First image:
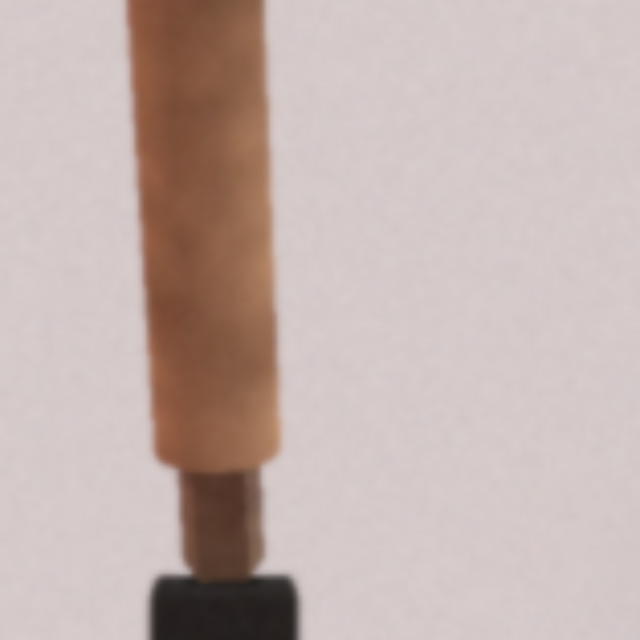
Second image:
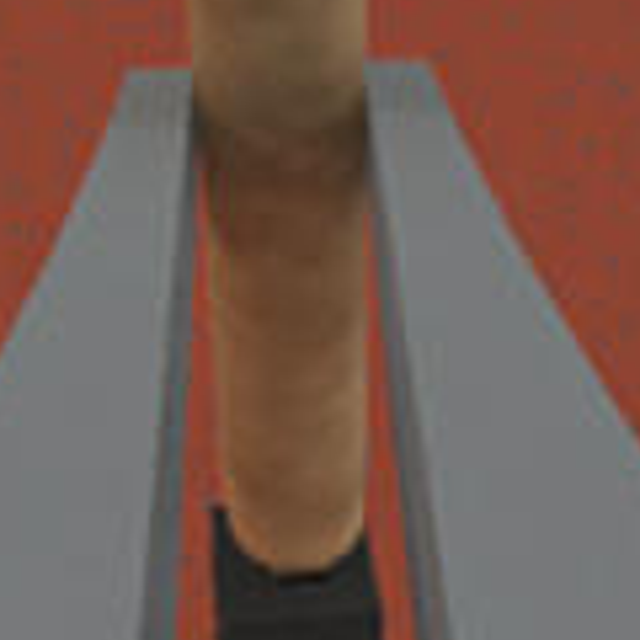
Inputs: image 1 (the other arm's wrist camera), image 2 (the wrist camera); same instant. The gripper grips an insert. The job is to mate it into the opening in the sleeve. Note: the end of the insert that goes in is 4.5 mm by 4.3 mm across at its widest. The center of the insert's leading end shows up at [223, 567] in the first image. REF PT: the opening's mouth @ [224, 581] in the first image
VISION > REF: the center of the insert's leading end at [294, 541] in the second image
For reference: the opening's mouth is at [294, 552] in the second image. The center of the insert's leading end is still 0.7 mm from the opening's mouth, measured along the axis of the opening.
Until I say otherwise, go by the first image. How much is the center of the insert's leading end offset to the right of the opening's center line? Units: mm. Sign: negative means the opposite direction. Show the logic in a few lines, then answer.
Tip at [223, 567], opening at [224, 581]
Gap along the axis ≈ 0.7 mm
Pushed straight in, it lands at [223, 581]
Its miss has a component of 0.3 px to the left
Scale that way ≈ 18.27 px/mm
Offset = 0.3 / 18.27 = 0.0 mm
Answer: 0.0
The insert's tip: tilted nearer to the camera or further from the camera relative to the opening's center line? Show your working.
If it were straight, the insert would be seen about 84° from end-on
It's seen about 66° from end-on
Its rear end leans 84 - 66 = 18° nearer to the camera, so its tip points further from the camera
Answer: Further
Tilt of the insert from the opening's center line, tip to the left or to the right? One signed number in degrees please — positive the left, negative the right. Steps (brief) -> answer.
Tip at [223, 567]
20 mm back along its center line: [205, 207]
If it were straight, that would be at [223, 191]
The difference has a component of 17.6 px to the left
At about 19.18 px/mm, that's 17.6 / 19.18 = 0.9 mm
Its rear end leans asin(0.9 / 20) = 3° that way, so its tip points to the right
Answer: -3
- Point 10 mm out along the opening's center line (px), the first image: [224, 396]
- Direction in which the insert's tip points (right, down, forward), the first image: [0.05, 0.87, 0.50]
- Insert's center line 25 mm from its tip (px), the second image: [286, 321]
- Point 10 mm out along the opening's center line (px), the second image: [292, 419]
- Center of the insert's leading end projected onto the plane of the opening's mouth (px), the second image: [294, 551]
